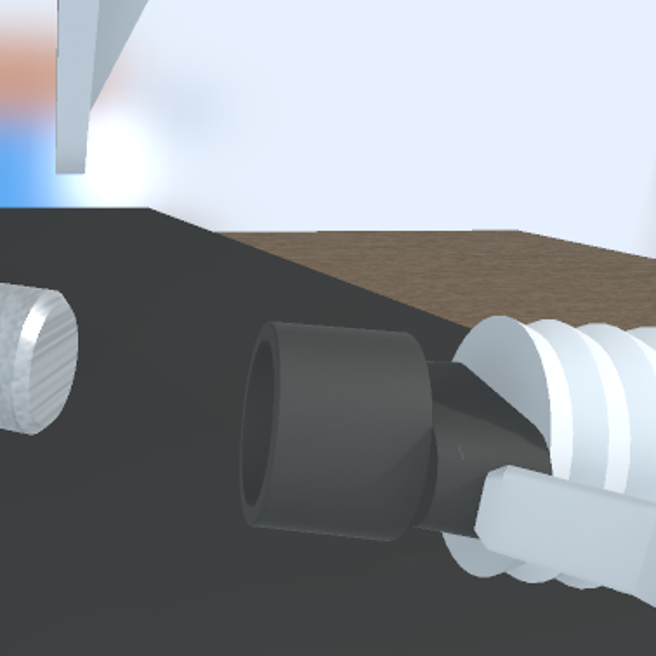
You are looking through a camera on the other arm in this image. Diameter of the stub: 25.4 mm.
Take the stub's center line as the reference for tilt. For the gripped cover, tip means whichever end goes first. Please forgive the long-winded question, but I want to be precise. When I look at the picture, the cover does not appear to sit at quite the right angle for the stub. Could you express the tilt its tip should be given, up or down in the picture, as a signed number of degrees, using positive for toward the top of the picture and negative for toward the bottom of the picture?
+5°
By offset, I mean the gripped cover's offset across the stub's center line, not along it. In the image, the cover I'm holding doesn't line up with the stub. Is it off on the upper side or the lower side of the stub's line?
lower
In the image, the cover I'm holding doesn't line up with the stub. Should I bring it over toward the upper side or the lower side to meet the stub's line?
upper
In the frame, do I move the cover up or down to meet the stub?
up
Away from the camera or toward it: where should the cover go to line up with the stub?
Toward it
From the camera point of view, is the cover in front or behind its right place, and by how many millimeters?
Behind, 5.1 mm
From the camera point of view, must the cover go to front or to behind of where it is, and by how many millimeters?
To front, 5.1 mm
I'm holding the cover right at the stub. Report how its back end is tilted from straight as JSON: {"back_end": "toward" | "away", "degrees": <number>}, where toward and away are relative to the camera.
{"back_end": "away", "degrees": 16}
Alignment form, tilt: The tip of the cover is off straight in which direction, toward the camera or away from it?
The tip is off straight by 16° toward the camera.
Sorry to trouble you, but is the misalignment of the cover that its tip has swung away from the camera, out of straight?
No
